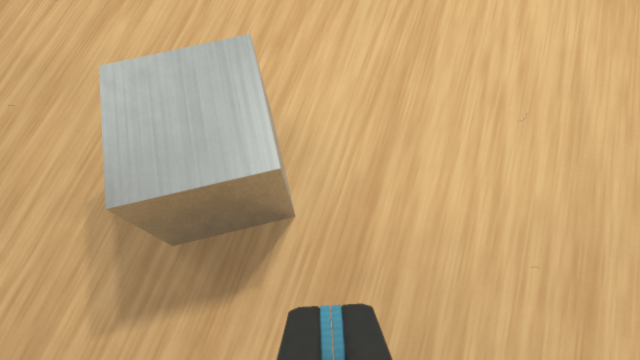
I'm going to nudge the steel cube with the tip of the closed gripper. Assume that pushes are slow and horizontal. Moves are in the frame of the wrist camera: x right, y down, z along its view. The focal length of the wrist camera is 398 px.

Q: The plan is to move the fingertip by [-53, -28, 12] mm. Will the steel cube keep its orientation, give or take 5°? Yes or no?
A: No

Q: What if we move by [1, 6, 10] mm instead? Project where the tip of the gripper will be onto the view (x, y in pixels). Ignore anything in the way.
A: [334, 323]

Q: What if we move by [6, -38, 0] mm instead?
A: [357, 141]

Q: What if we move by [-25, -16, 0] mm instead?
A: [221, 242]

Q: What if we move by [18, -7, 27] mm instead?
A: [388, 256]

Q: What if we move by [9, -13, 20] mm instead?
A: [360, 239]

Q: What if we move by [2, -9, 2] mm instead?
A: [341, 268]
